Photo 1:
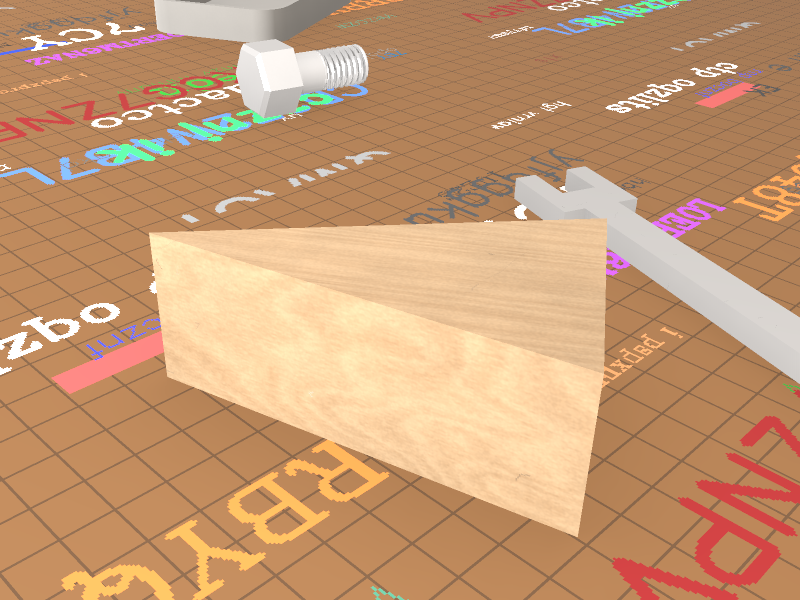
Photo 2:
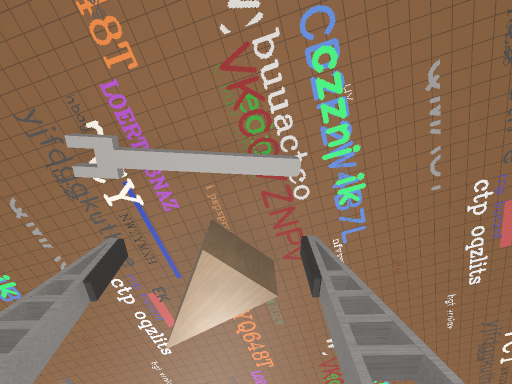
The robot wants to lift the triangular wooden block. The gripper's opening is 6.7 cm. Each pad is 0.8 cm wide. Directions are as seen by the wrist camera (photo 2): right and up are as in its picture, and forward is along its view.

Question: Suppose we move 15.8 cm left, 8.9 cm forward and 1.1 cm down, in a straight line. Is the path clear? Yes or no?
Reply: Yes

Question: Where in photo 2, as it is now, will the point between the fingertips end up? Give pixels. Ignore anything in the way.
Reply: [20, 234]

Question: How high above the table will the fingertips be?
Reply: 3.6 cm

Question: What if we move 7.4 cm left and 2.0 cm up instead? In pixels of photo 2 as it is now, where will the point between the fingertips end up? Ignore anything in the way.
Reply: [23, 195]

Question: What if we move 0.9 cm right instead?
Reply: [236, 245]

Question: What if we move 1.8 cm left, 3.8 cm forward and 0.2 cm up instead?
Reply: [192, 227]
